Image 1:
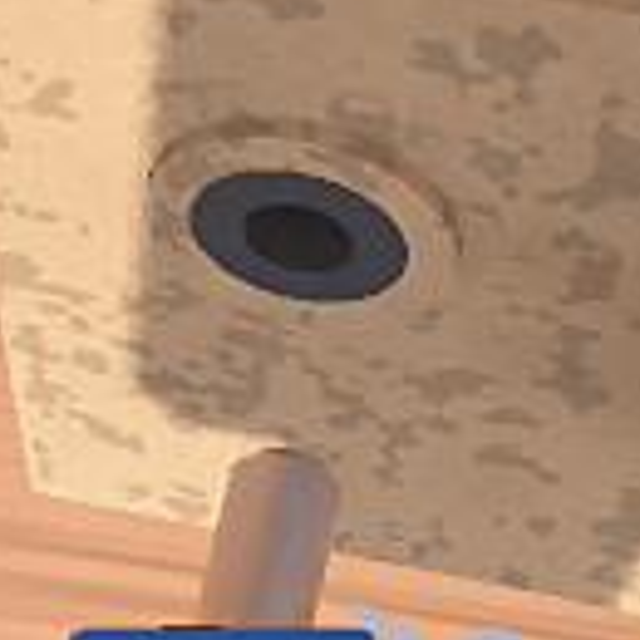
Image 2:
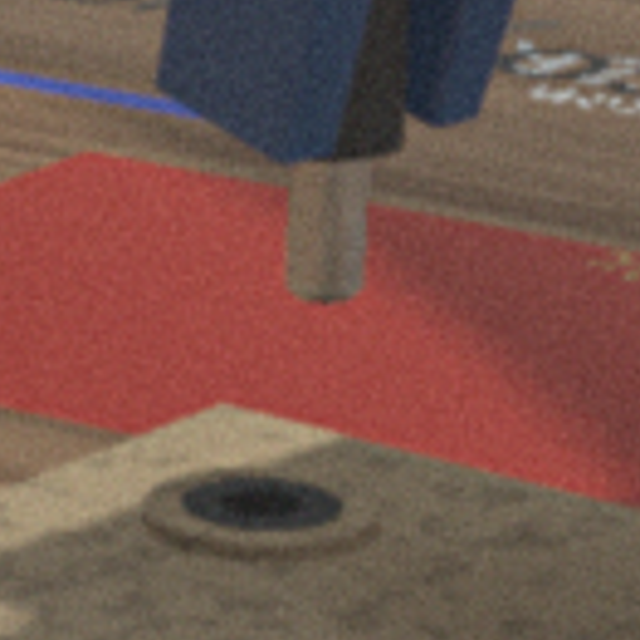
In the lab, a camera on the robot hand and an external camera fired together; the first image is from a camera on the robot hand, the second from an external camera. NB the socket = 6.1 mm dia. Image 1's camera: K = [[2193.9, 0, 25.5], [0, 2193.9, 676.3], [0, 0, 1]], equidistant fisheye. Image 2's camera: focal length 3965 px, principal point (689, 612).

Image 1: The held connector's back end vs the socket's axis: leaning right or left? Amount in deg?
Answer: 0°
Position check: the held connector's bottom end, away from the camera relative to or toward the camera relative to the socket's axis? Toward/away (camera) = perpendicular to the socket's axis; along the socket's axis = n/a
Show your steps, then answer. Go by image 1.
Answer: Image 1: tip at (290, 468), socket at (298, 238)
Image 2: tip at (324, 296), socket at (262, 504)
Let g be the gap along the axis, d the offset away from image 1's camera, and s the offset to the right in image 1
s ≈ 2.3 mm
In image 1 it looks 10.7 mm out along the axis: 0.83 g + 0.56 d - 0.01 s = 10.7
In image 2 it looks 14.6 mm out along the axis: 0.95 g - 0.25 d - 0.21 s = 14.6
Solving: g = 15.0 mm, d = -3.2 mm
Answer: Toward
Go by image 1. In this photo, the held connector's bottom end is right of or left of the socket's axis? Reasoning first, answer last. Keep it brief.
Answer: Tip at (290, 468), socket at (298, 238)
Gap along the axis ≈ 15.1 mm
Pushed straight in, it lands at (349, 215)
Its miss has a component of 45.2 px right
Scale that way ≈ 19.42 px/mm
Offset = 45.2 / 19.42 = 2.3 mm
Answer: Right
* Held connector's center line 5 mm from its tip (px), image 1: (267, 560)
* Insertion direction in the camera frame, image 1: [0.26, -0.90, 0.36]
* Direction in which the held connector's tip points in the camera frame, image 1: [0.26, -0.90, 0.36]
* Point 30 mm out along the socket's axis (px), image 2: (275, 86)
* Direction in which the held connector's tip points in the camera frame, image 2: [-0.07, 0.94, 0.35]
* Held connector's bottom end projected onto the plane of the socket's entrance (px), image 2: (316, 502)
